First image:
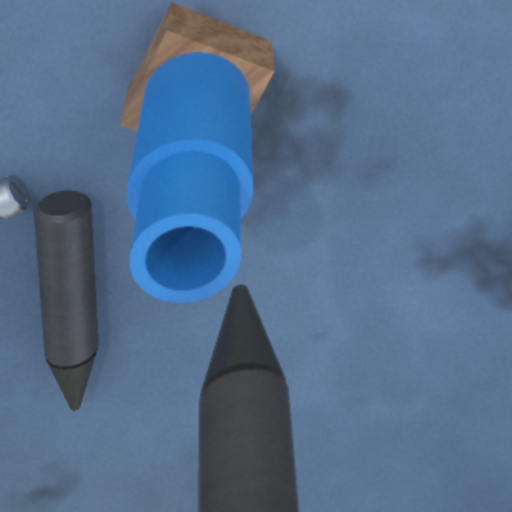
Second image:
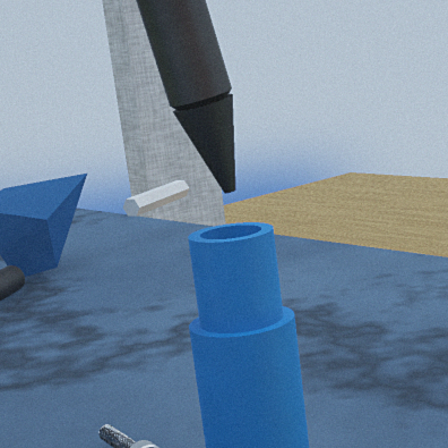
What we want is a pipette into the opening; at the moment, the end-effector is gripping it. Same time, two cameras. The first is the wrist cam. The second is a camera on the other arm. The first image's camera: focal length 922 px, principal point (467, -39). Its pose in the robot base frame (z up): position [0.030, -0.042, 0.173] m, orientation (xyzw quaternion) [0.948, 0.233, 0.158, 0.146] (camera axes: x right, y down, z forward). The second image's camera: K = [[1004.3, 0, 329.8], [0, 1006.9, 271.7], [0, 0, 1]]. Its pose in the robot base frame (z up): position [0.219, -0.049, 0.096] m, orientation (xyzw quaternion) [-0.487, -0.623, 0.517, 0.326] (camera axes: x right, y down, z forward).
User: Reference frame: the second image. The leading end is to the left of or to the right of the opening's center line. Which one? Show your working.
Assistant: Leading end at (230, 191), opening at (230, 232)
Gap along the axis ≈ 8.4 mm
Pushed straight in, it lands at (236, 240)
Its miss has a component of 4.4 px right
Scale that way ≈ 5.8 px/mm
Offset = 4.4 / 5.8 = 0.8 mm
=> Right
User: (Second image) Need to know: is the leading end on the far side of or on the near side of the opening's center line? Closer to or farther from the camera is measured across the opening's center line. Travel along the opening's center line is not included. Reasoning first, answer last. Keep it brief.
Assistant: The second image: leading end at (230, 191), opening at (230, 232)
The first image: leading end at (239, 289), opening at (186, 258)
Let g be the gap along the axis, d the offset away from the second image's camera, and s the offset to the right in the second image
s ≈ 0.8 mm
In the second image it looks 6.7 mm out along the axis: 0.98 g + 0.2 d = 6.7
In the first image it looks 7.3 mm across the axis (right is positive): -1.0 d - 0.08 s = 7.3
Solving: g = 8.3 mm, d = -7.4 mm
=> Near side
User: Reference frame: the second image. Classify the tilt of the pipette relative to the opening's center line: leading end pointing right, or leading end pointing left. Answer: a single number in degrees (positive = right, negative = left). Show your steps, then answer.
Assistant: Leading end at (230, 191)
30 mm back along its center line: (175, 13)
If it were straight, that would be at (207, 6)
The difference has a component of 32.6 px left
At about 6.3 px/mm, that's 32.6 / 6.3 = 5.2 mm
Its tail end leans asin(5.2 / 30) = 10° that way, so its leading end points right
=> +10
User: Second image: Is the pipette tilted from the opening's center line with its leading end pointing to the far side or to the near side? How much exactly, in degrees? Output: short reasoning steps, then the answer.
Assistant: If it were straight, the pipette would be seen about 81° from end-on
It's seen about 79° from end-on
Its tail end leans 81 - 79 = 2° to the near side, so its leading end points to the far side
=> Far side, 2°
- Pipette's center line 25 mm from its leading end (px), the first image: (247, 468)
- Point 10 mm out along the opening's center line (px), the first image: (182, 307)
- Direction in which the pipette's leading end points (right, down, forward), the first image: [-0.24, -0.51, 0.83]
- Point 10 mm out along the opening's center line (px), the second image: (223, 176)
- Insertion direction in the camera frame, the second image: [0.10, 0.96, 0.25]
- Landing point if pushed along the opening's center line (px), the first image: (239, 250)
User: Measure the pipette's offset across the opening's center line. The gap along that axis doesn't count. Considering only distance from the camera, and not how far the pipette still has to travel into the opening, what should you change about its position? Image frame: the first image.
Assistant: Move it farther from the camera
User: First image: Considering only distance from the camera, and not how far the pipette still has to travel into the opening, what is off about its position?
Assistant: It is too close to the camera
